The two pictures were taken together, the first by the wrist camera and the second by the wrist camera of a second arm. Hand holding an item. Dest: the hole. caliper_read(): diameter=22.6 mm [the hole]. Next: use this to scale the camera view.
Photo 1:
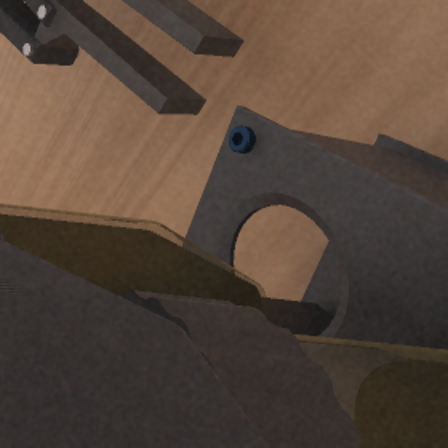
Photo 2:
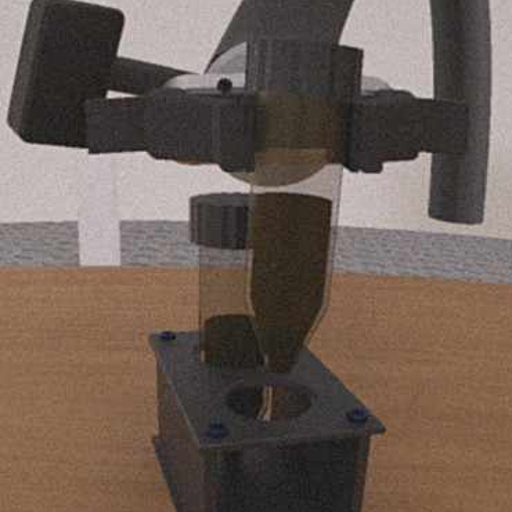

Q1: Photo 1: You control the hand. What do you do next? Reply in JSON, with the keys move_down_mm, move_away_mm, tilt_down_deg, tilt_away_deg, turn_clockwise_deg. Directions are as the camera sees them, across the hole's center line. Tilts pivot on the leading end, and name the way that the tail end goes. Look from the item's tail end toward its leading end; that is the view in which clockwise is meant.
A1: {"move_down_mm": -5.0, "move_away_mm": 0.6, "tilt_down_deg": -1, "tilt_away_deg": -2, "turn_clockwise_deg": 0}
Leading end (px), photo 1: x=254, y=297
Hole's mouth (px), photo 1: x=274, y=269
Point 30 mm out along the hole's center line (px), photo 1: x=122, y=250
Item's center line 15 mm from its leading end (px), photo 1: x=175, y=291
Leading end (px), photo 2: x=279, y=373
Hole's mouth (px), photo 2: x=268, y=397
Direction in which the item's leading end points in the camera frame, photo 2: [-0.04, 0.88, 0.47]
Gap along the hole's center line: 5.1 mm
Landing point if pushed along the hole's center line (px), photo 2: x=278, y=391
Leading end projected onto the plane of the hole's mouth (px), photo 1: x=279, y=300
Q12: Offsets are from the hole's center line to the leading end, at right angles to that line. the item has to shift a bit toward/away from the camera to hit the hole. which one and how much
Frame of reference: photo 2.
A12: toward, 4.3 mm
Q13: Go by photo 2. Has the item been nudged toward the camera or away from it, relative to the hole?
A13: Away from it
